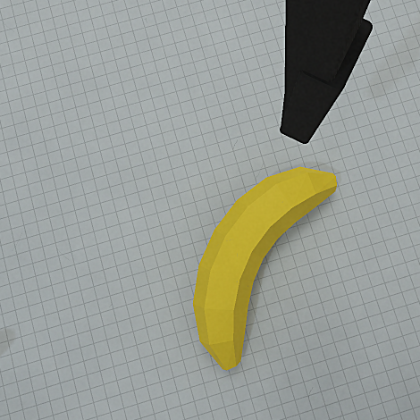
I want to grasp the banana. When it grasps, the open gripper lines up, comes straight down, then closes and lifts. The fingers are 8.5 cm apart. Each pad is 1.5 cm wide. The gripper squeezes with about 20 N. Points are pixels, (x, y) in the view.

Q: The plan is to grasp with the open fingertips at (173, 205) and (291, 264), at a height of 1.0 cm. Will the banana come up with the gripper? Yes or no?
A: Yes
